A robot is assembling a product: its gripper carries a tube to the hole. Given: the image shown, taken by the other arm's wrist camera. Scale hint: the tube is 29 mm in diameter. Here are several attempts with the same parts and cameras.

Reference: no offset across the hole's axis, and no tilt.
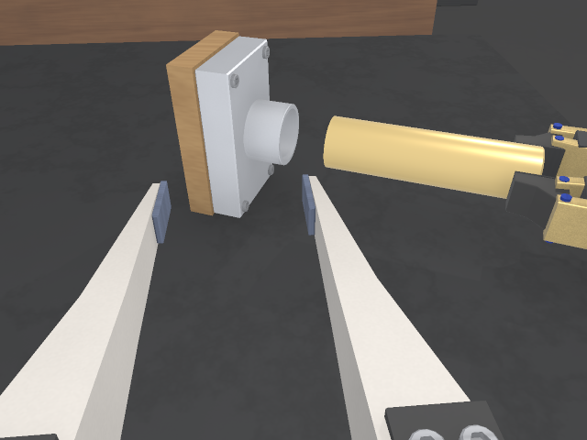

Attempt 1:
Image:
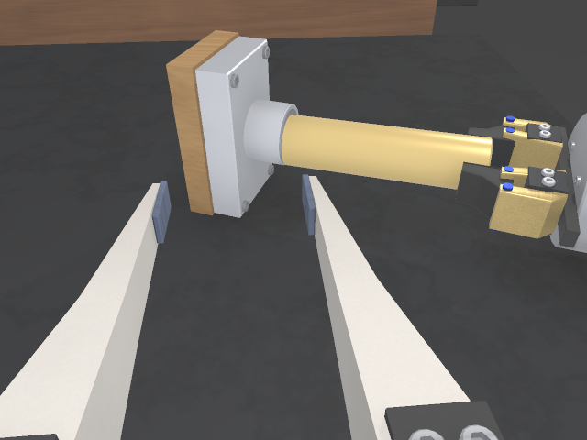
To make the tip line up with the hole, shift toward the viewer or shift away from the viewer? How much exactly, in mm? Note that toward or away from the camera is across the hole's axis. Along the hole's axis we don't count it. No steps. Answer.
0.6 mm away
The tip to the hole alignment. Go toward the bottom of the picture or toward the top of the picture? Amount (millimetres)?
2.7 mm up
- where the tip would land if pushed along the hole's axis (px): (288, 139)
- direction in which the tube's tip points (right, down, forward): [-0.95, -0.17, 0.25]
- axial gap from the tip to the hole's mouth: 0.7 mm

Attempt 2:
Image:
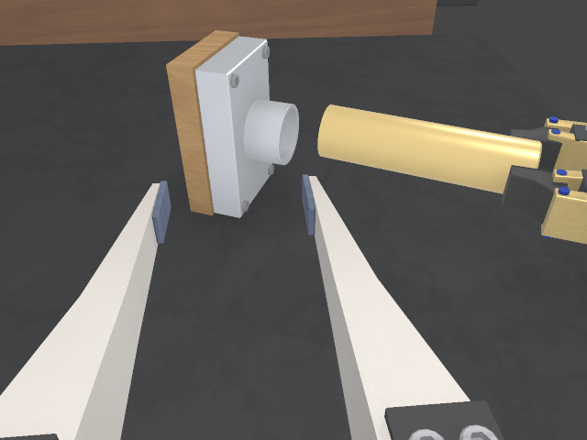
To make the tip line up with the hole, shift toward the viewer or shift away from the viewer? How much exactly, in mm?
3.1 mm away
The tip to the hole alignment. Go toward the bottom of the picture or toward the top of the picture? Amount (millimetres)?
5.6 mm down
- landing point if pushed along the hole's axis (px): (289, 125)
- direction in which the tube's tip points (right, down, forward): [-0.93, -0.23, 0.28]
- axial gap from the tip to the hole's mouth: 22.0 mm

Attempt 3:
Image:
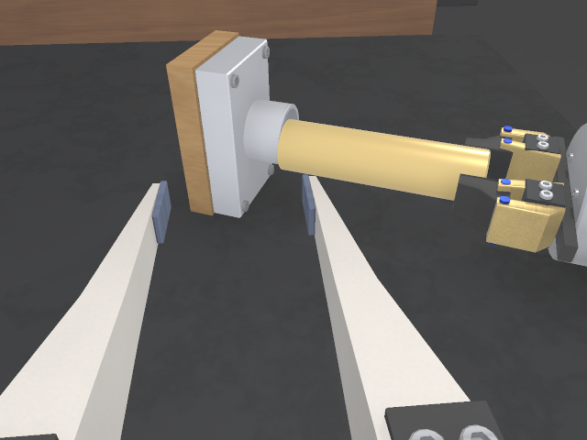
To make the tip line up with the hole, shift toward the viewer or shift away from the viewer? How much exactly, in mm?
3.2 mm away
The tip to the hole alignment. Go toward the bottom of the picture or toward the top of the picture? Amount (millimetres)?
5.5 mm up
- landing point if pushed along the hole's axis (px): (286, 144)
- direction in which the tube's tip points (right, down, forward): [-0.94, -0.20, 0.26]
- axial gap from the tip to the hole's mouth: 0.1 mm

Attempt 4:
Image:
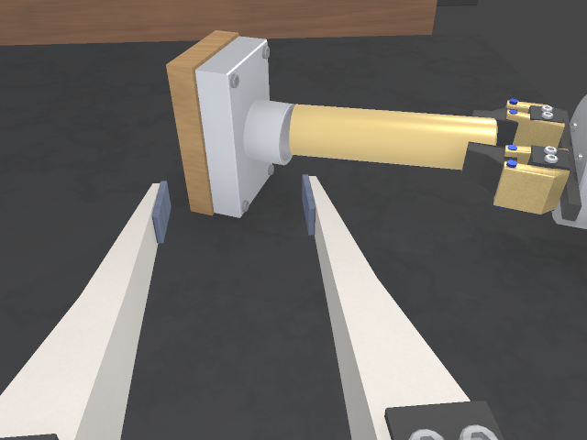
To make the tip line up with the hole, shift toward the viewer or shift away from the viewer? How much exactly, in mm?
2.5 mm toward
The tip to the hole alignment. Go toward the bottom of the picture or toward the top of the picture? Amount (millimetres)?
3.6 mm down
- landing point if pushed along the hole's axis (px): (291, 129)
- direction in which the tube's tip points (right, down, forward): [-0.98, -0.11, 0.18]
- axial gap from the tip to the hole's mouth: 1.9 mm
